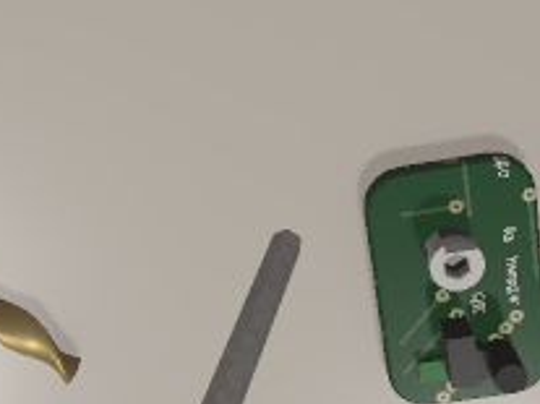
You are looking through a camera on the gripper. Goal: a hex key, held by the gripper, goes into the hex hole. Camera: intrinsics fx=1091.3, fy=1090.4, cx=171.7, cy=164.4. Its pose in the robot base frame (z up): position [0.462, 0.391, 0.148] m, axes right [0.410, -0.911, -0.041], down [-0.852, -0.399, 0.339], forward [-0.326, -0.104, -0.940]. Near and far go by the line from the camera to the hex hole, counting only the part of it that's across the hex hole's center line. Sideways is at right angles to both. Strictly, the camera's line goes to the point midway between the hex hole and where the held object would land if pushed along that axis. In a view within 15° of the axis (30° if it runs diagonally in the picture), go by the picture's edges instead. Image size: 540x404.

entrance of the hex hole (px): (457,266)
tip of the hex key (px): (287,241)
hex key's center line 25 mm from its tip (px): (231,379)
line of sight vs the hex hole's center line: 28°
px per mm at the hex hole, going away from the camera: 6.5
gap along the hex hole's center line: 26.7 mm
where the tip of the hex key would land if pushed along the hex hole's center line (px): (276,161)

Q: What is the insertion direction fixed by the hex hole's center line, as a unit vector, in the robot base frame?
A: [0.00, 0.00, -1.00]

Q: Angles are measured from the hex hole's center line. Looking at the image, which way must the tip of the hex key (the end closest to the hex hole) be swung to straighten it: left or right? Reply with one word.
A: left

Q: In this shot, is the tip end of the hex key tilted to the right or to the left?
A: It's tilted to the right.

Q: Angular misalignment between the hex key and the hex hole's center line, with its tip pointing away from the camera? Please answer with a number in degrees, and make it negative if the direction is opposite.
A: -3

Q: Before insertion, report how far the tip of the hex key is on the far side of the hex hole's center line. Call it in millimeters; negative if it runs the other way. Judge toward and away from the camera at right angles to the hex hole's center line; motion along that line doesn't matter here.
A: -23.2

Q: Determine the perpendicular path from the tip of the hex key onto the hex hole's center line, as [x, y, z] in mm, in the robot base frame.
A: [-3.4, -29.7, 0.0]
